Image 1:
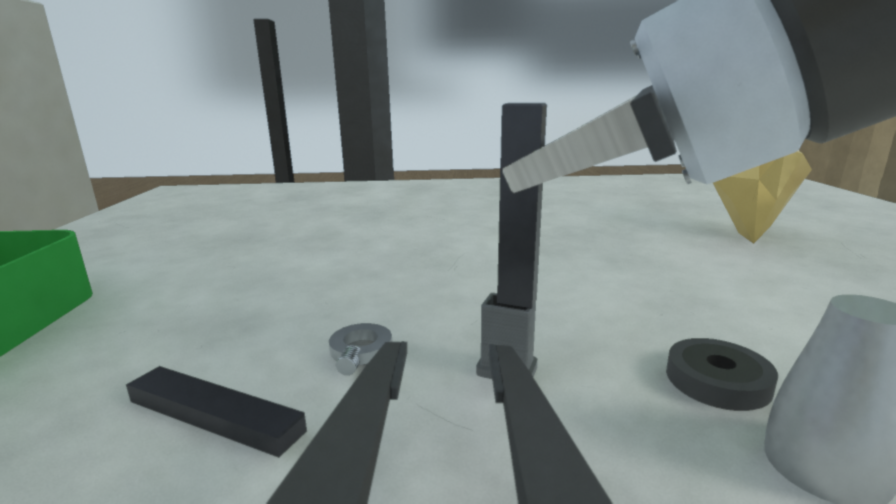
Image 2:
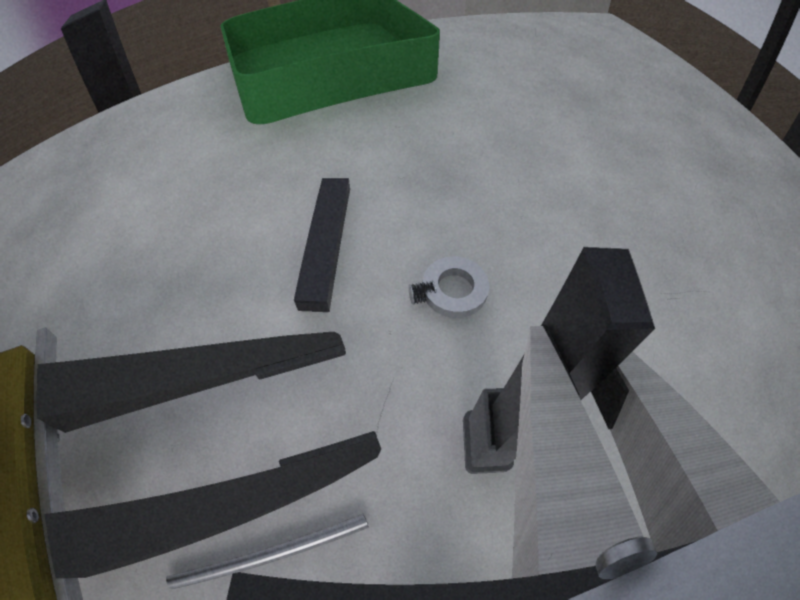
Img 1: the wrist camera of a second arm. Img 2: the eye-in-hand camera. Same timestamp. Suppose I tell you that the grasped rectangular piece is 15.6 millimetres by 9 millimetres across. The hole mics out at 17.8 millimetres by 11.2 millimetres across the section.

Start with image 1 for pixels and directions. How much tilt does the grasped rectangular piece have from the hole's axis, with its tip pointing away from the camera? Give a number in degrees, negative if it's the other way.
0

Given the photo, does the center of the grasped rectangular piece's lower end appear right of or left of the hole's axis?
right

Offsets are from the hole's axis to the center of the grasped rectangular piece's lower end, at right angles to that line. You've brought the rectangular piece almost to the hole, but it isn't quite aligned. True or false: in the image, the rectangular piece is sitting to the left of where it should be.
False

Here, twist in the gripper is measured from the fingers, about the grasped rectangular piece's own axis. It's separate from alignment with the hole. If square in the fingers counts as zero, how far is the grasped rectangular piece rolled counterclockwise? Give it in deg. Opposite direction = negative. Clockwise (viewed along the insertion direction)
0

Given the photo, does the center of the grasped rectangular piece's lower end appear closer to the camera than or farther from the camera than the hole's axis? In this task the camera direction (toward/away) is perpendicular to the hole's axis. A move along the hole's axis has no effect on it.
closer
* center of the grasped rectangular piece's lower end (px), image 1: (516,302)
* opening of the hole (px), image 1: (508,301)
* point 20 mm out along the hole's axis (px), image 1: (510,259)
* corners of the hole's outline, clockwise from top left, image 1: (493,293), (531,299), (525,310), (485,303)
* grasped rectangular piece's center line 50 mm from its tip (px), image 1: (521,190)
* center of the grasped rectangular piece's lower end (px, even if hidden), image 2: (507,428)
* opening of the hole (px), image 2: (506,417)
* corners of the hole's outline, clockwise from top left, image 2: (488,393), (520,392), (525,442), (492,444)
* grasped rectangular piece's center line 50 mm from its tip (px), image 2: (557,368)
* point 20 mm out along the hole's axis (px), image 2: (522,397)
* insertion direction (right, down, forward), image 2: [0.00, 0.53, 0.85]
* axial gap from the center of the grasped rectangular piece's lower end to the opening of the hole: 0 mm
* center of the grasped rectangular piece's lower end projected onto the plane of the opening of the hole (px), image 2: (506,428)
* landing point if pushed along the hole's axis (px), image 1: (516,303)
